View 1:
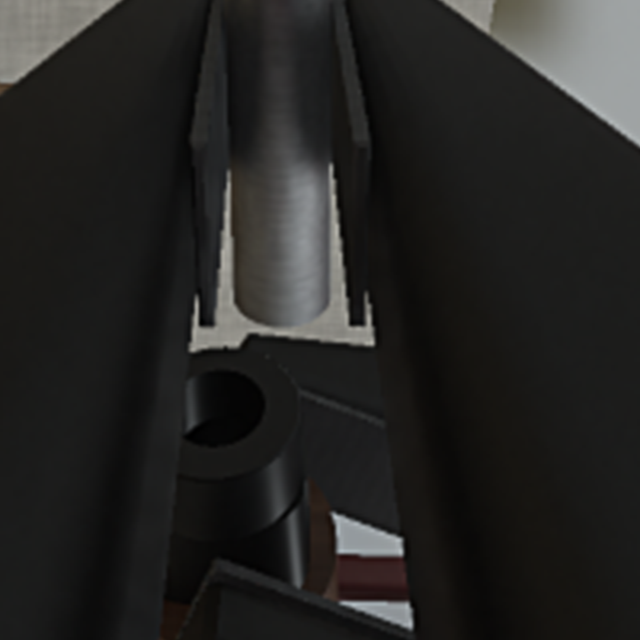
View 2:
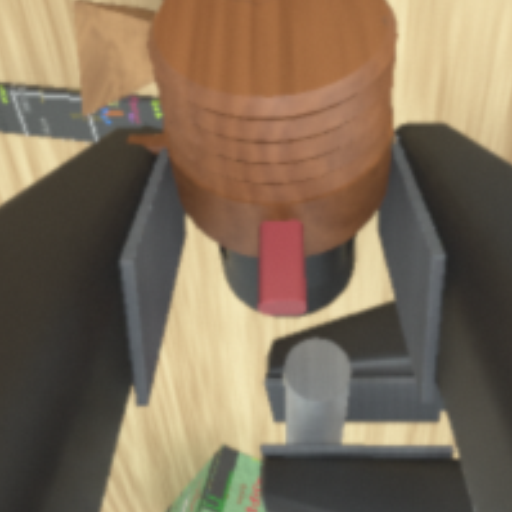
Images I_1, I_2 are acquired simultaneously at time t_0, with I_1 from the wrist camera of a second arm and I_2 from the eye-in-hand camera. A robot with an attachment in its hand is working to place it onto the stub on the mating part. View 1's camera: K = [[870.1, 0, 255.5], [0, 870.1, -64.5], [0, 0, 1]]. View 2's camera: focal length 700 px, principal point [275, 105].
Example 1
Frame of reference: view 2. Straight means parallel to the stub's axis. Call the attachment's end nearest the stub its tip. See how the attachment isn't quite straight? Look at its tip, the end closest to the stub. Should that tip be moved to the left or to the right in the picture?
Left

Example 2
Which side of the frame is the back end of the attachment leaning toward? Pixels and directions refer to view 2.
Left

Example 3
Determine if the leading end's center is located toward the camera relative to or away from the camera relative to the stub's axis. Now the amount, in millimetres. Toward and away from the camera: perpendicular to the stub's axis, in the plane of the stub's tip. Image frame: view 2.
7.3 mm away

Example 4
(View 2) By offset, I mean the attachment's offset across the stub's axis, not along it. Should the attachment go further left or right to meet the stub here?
right

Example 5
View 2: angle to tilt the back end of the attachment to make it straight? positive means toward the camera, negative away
-2°

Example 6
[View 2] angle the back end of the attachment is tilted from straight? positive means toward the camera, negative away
+2°

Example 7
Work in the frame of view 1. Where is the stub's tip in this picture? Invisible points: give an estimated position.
[281, 294]

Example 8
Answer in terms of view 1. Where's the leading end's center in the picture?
[217, 406]

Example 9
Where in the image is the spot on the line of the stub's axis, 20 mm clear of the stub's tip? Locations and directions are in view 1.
[284, 456]

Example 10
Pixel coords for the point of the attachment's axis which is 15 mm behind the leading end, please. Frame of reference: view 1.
[226, 510]

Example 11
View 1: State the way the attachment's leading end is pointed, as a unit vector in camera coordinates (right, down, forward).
[-0.05, -0.96, -0.29]

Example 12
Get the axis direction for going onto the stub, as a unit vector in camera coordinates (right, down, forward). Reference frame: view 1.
[-0.02, -0.97, -0.25]

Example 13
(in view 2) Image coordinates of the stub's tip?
[317, 369]

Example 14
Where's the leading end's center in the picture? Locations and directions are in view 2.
[288, 257]

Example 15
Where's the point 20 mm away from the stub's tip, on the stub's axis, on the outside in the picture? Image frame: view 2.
[321, 296]

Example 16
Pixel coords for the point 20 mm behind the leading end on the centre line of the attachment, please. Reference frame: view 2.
[281, 165]

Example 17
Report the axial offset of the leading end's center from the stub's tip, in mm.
17.8

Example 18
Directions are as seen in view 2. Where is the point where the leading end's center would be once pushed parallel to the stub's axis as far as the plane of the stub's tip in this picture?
[289, 323]

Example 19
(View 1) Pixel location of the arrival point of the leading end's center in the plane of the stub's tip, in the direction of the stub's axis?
[212, 266]

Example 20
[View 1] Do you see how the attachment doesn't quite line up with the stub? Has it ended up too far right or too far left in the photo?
It's ended up too far left.

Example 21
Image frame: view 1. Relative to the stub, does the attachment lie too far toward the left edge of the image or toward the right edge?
It lies too far toward the left edge.
